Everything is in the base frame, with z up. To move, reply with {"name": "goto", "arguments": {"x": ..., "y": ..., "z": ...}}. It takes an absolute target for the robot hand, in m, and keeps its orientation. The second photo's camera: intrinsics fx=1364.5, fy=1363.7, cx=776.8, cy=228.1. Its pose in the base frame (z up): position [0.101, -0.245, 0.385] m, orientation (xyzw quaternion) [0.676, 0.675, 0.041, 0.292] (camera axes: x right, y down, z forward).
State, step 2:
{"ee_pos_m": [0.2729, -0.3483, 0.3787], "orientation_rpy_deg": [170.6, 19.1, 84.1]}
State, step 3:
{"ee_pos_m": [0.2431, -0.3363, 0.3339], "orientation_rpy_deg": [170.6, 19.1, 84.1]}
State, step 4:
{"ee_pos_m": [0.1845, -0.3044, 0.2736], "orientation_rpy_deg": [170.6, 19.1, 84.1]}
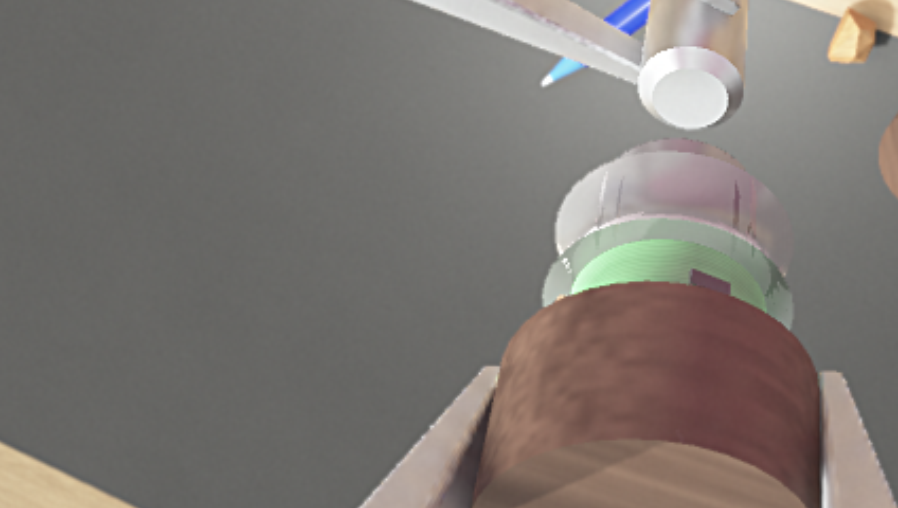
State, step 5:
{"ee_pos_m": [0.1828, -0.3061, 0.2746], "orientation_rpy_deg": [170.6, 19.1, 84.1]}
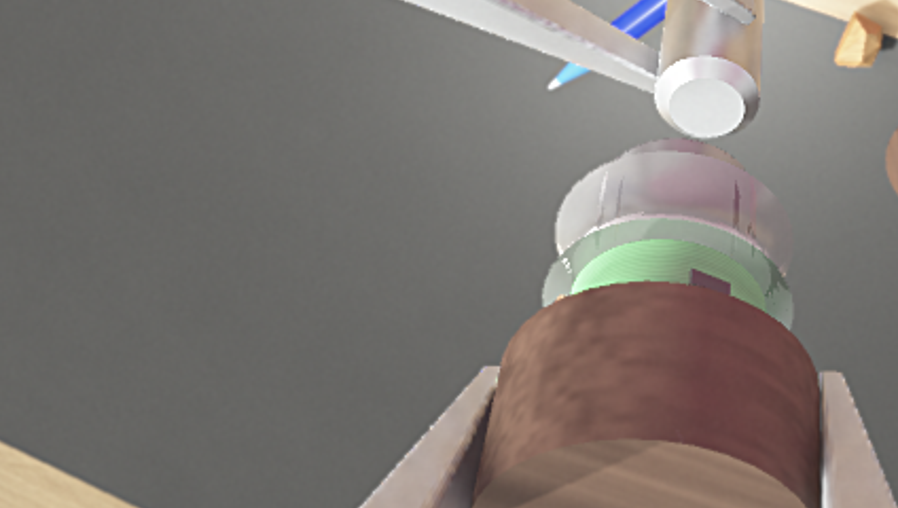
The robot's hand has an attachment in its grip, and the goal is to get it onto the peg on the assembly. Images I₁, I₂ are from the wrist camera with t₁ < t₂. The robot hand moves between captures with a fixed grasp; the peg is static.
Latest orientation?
[170.6, 19.1, 84.1]
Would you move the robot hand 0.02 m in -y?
{"name": "goto", "arguments": {"x": 0.1828, "y": -0.3261, "z": 0.2746}}
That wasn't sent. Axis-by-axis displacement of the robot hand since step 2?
[-0.0901, 0.0422, -0.1041]
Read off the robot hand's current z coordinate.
0.2746 m
